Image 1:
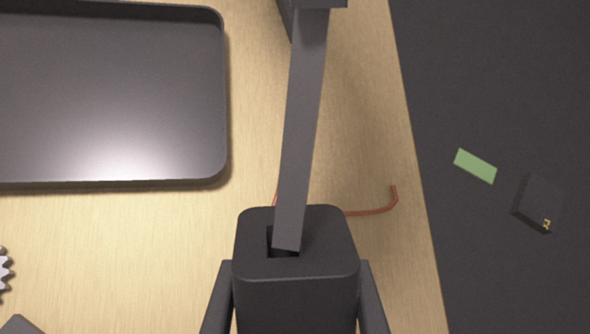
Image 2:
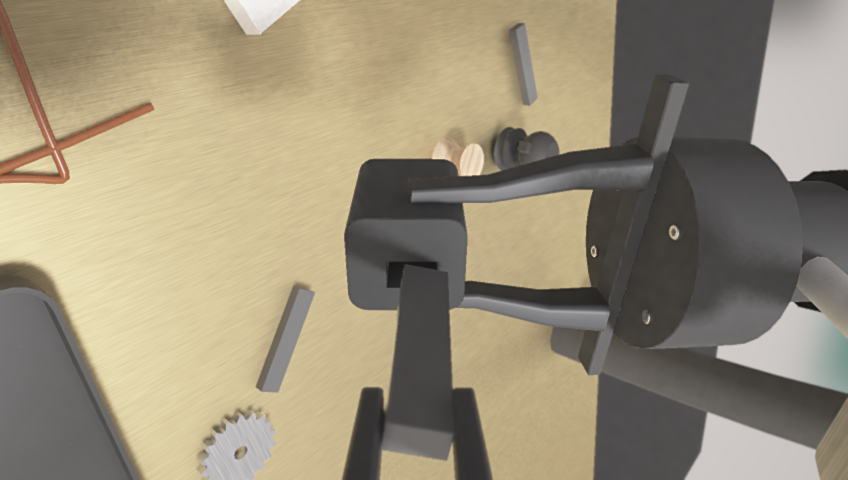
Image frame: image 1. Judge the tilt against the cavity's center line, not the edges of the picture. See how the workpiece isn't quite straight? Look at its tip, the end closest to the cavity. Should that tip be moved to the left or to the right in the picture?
Right
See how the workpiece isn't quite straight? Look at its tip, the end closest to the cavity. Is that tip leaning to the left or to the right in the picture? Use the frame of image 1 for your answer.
Left
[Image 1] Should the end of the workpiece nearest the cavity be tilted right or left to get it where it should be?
right
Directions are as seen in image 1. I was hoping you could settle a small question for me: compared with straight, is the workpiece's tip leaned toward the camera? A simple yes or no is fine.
Yes
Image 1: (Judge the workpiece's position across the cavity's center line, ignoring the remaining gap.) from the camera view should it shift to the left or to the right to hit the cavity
to the left
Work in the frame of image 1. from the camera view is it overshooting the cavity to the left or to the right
to the right
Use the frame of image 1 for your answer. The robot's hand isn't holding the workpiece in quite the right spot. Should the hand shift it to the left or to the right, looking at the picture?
It should shift it to the left.
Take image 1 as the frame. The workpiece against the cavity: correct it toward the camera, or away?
away
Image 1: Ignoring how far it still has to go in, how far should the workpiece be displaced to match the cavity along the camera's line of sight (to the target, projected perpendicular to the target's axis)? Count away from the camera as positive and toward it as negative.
+3.8 mm
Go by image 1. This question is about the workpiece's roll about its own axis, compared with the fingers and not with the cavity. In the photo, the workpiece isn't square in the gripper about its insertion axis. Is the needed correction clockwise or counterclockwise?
Counterclockwise
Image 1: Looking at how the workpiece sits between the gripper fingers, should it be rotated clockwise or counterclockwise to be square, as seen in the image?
Counterclockwise
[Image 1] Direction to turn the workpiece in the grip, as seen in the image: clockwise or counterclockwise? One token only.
counterclockwise
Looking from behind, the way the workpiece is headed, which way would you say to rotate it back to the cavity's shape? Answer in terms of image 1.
Counterclockwise.
